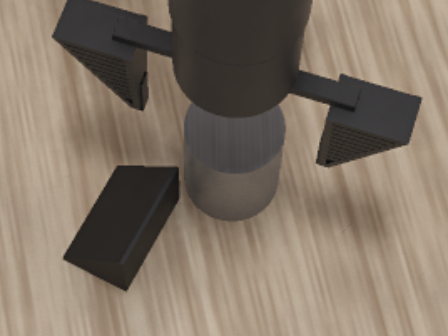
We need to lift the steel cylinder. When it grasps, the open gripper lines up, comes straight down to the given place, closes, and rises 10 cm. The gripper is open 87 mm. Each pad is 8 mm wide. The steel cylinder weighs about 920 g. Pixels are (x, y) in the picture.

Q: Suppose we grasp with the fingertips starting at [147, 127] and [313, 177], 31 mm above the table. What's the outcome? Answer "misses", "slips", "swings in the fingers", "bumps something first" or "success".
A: success
